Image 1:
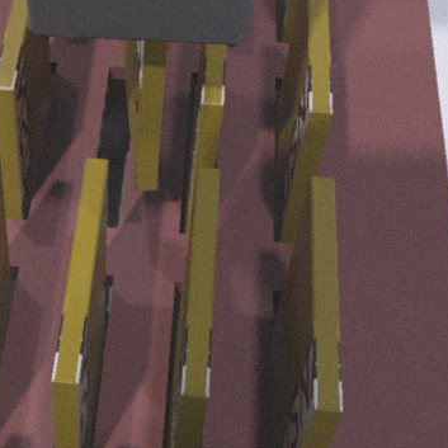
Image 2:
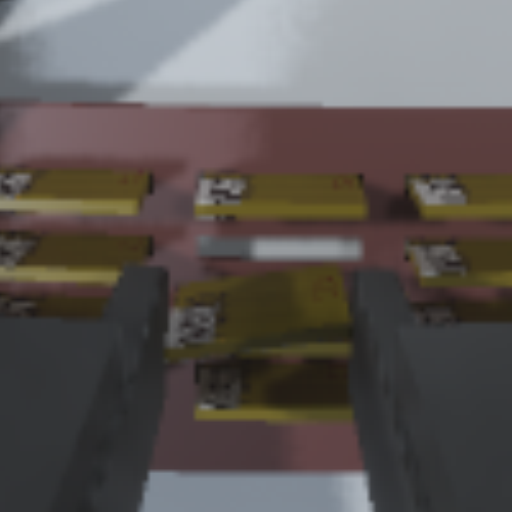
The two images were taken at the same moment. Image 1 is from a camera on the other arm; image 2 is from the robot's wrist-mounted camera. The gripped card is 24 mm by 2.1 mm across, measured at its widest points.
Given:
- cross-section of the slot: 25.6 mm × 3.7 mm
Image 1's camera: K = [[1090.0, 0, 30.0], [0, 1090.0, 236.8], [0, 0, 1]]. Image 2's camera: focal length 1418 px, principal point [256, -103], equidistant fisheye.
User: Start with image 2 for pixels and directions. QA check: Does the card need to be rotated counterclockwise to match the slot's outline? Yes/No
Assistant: No
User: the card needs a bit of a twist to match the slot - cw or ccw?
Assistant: cw
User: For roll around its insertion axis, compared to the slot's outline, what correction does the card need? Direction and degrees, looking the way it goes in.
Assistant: Clockwise 9°
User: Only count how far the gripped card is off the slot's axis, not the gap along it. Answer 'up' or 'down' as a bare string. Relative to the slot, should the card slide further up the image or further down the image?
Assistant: up
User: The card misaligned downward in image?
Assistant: Yes
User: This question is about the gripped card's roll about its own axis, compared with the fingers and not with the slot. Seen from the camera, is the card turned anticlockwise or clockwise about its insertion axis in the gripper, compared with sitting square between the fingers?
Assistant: Anticlockwise
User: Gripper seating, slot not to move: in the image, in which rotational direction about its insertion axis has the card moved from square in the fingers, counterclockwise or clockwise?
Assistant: Counterclockwise
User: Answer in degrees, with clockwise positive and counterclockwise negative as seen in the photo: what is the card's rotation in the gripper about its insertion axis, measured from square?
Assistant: -9°
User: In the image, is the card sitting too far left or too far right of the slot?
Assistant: Left
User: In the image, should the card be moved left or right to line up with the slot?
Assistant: Right
